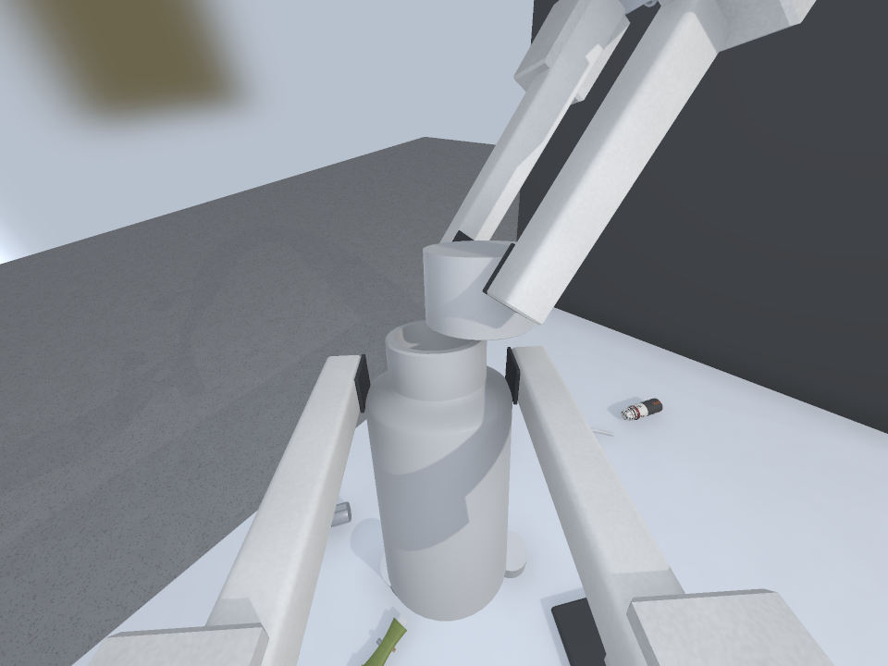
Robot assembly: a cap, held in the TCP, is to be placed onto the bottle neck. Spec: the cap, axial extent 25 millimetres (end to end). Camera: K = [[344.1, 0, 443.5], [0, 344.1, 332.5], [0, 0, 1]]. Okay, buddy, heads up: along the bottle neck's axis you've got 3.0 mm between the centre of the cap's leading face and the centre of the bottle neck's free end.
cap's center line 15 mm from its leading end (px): (480, 277)
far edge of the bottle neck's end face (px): (438, 318)
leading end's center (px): (480, 319)

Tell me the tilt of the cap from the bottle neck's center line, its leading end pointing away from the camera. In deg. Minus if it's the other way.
1
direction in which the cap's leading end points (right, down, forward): [0.02, 0.93, 0.37]
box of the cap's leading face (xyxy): [426, 303, 535, 340]
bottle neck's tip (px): (435, 334)
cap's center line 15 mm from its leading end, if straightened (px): (480, 277)

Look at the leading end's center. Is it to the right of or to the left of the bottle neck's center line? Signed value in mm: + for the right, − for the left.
15.5

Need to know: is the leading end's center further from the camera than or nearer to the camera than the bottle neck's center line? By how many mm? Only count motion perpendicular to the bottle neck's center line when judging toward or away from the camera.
further, 5.5 mm
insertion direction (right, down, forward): [0.04, 0.94, 0.35]
